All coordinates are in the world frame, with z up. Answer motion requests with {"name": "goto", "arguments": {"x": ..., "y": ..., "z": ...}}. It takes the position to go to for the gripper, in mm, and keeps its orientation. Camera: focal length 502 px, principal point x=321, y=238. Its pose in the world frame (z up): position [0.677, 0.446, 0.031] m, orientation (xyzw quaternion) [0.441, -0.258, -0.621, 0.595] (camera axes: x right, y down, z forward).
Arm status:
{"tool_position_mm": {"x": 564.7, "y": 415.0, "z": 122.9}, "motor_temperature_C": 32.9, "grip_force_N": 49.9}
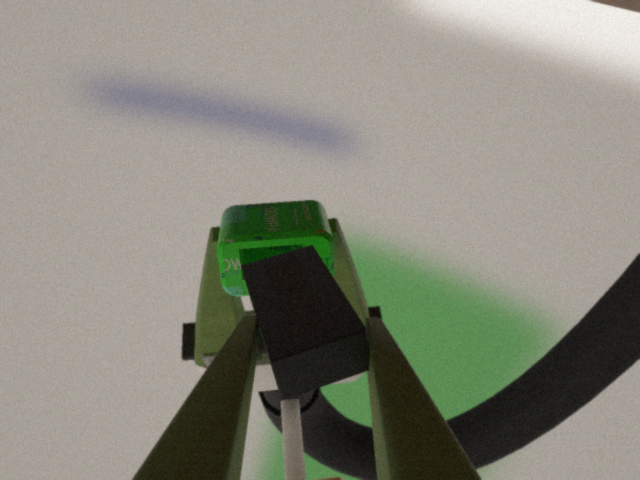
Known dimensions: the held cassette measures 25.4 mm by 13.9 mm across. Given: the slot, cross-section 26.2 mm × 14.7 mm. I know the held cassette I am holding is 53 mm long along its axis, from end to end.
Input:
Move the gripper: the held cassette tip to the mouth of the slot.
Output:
{"name": "goto", "arguments": {"x": 538.6, "y": 414.6, "z": 136.5}}

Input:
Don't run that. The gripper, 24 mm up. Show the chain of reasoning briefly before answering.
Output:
Now at {"x": 564.7, "y": 415.0, "z": 122.9}
Move by {"x": 0.0, "y": 0.0, "z": 24.0}
x: 564.7 + 0.0 = 564.7
y: 415.0 + 0.0 = 415.0
z: 122.9 + 24.0 = 146.9
So: {"name": "goto", "arguments": {"x": 564.7, "y": 415.0, "z": 146.9}}

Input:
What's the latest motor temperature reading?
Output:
32.9 C
